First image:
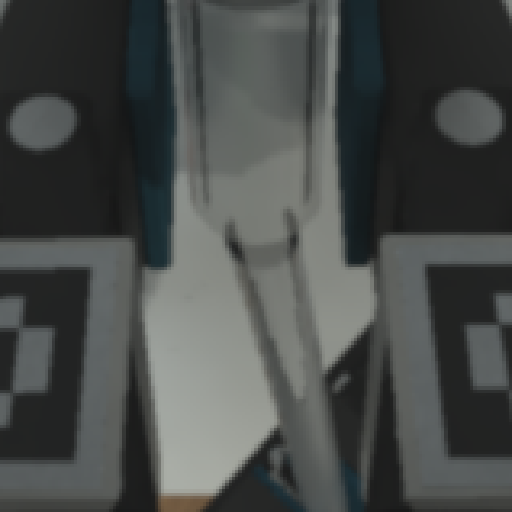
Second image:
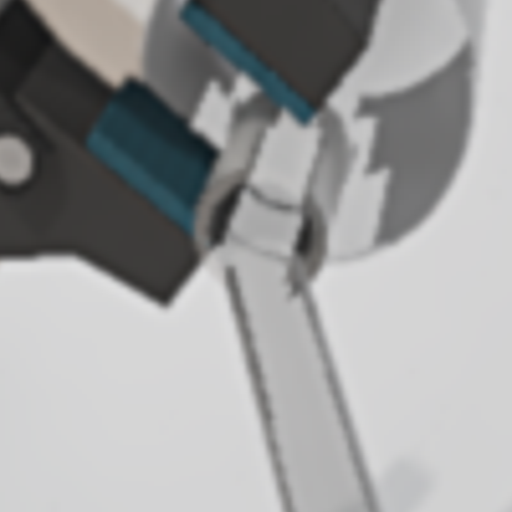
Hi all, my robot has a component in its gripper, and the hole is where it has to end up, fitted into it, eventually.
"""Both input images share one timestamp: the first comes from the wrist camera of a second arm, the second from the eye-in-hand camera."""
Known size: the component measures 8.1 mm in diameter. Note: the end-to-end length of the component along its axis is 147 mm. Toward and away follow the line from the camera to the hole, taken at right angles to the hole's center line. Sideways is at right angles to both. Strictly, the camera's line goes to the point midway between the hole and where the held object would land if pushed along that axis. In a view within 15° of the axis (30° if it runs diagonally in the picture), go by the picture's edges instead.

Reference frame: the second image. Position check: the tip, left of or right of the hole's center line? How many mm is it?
1.7 mm right
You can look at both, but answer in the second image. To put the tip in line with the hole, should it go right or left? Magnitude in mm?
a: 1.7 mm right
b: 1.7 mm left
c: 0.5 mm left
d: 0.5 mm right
b
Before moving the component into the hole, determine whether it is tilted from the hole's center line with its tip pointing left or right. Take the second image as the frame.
Left
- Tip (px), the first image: (262, 233)
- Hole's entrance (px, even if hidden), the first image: (256, 185)
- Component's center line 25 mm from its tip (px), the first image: (279, 308)
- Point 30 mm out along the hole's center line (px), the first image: (258, 338)
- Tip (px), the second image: (265, 279)
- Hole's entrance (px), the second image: (261, 236)
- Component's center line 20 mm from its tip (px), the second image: (291, 369)
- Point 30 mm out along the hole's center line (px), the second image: (227, 342)
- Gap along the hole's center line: 11.1 mm
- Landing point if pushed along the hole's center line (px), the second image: (277, 243)
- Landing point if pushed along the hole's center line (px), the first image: (261, 172)
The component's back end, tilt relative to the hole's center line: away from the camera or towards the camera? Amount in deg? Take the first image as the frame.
12° away
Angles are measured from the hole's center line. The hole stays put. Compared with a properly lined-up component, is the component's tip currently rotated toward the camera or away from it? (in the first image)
The tip is rotated 12° toward the camera.
